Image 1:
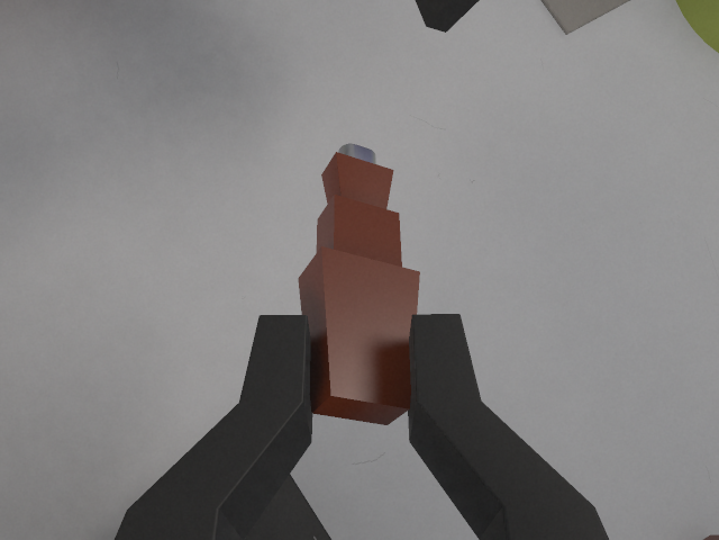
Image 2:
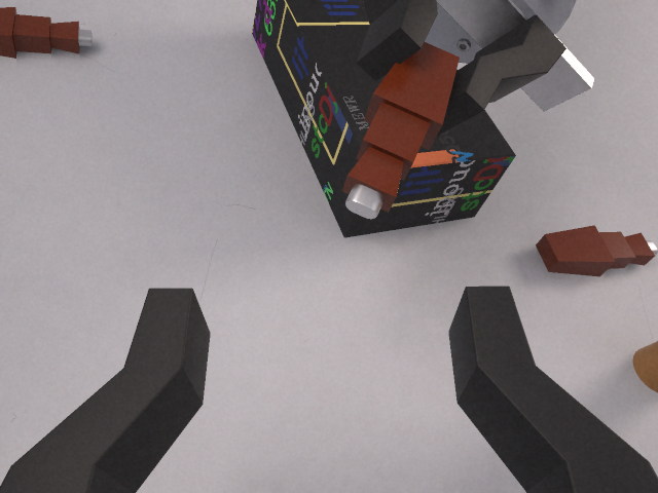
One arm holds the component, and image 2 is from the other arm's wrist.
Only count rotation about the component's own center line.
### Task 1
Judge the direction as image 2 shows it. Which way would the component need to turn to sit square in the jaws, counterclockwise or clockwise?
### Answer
Clockwise
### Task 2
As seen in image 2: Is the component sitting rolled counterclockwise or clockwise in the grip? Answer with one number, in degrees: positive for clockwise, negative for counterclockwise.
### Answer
-25
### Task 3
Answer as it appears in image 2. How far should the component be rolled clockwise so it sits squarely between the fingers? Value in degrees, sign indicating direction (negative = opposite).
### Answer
25
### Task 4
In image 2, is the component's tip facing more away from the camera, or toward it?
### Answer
Toward
